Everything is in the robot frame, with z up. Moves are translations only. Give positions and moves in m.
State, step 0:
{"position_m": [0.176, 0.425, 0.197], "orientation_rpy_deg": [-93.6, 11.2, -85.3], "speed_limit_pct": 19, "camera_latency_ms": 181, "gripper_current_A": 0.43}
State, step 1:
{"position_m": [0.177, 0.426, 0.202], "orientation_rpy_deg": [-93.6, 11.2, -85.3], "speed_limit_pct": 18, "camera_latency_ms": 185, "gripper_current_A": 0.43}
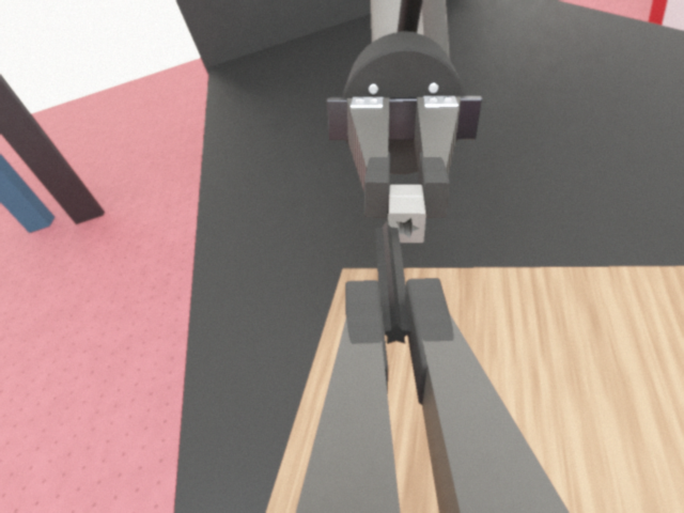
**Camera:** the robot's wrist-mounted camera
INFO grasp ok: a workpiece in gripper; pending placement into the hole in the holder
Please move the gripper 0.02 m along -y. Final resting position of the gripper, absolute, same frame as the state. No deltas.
[0.177, 0.406, 0.202]
